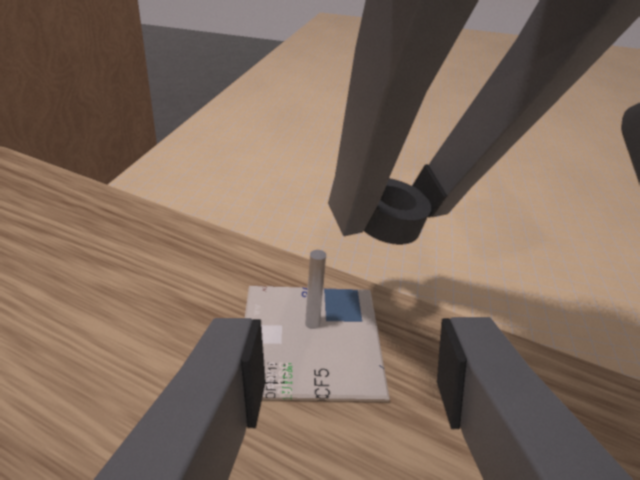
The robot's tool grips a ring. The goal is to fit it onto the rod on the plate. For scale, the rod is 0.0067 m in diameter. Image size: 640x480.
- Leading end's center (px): (386, 222)
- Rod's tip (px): (318, 254)
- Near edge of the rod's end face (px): (317, 259)
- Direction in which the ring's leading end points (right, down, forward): [-0.23, 0.76, 0.61]
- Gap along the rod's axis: 4.0 mm
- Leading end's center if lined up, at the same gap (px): (318, 246)
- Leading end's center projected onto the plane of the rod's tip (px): (385, 230)
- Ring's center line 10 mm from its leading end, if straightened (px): (390, 202)
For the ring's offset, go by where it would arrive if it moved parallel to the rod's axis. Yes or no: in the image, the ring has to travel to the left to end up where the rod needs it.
Yes
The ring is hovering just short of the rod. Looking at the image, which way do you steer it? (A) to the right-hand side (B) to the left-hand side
B
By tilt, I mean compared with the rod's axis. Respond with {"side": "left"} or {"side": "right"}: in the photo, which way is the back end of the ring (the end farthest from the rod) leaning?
{"side": "right"}
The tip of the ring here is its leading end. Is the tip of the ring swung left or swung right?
It's swung left.
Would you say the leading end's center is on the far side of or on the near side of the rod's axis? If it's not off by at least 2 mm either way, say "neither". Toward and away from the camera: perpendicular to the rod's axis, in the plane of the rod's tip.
Far side
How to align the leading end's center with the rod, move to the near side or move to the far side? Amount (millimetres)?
24.1 mm to the near side
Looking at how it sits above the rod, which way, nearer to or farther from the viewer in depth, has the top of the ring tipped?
Toward the viewer
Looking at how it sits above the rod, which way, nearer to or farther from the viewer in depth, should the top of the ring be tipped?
Away from the viewer
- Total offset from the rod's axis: 35.8 mm
